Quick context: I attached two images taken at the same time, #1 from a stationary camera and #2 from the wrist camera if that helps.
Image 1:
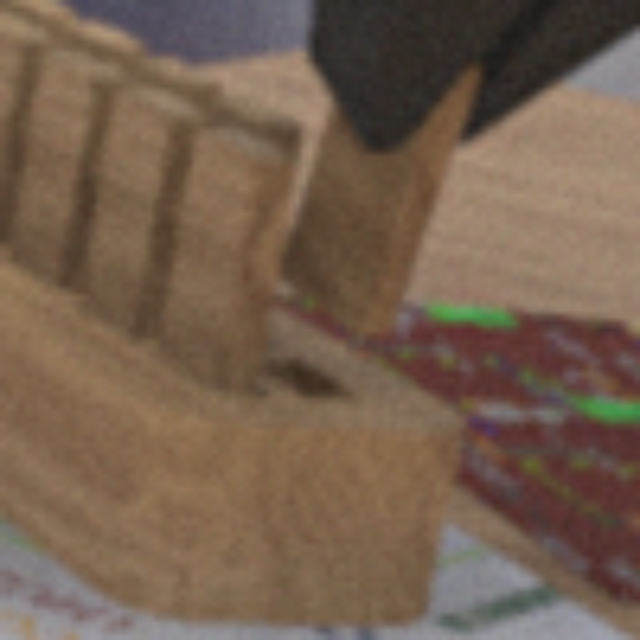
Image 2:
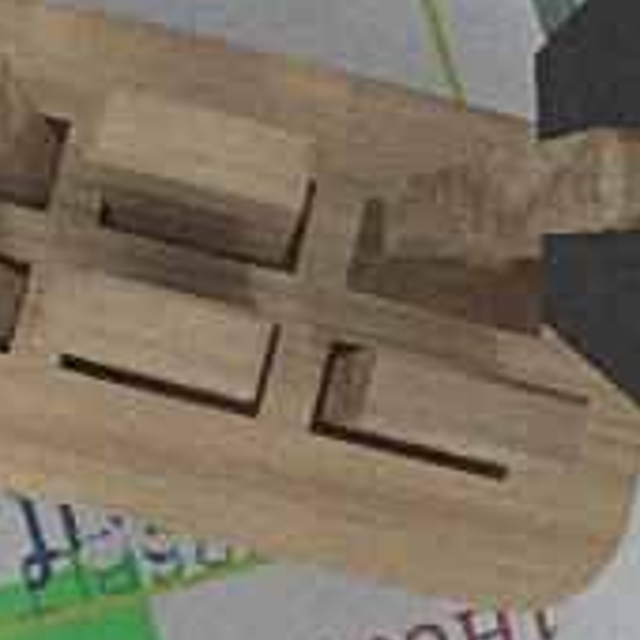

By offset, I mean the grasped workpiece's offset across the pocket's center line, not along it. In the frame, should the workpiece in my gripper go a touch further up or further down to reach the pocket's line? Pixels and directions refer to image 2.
down
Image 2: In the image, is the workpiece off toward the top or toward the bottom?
Top
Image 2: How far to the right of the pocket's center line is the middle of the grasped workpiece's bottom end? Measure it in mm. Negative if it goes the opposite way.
-0.3
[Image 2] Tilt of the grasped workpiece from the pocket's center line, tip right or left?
left
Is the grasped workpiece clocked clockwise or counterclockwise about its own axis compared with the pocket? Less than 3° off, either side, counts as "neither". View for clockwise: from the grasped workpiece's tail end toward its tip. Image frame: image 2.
counterclockwise
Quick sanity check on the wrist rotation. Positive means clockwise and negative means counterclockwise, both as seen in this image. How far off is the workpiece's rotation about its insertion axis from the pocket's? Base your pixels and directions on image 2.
-16°
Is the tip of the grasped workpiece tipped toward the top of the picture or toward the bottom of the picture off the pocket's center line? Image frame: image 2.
up
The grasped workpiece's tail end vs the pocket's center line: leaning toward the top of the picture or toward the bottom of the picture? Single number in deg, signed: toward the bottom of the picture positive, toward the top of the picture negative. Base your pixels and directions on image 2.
3
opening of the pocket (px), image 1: (302, 377)
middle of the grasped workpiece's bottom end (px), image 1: (331, 308)
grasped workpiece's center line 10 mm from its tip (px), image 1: (355, 236)
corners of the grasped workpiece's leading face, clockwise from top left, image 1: (283, 282), (307, 279), (379, 335), (354, 338)
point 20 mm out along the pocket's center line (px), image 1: (331, 216)
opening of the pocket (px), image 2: (453, 267)
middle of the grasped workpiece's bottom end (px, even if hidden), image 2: (467, 221)
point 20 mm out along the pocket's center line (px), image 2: (499, 240)
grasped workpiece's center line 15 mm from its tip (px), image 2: (551, 207)
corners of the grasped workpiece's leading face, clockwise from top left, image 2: (389, 195), (539, 198), (540, 246), (390, 245)
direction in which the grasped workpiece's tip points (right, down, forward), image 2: [-0.24, -0.01, 0.97]
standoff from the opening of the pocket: 8.5 mm
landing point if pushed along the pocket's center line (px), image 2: (450, 234)
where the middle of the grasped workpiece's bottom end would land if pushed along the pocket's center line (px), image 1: (318, 376)
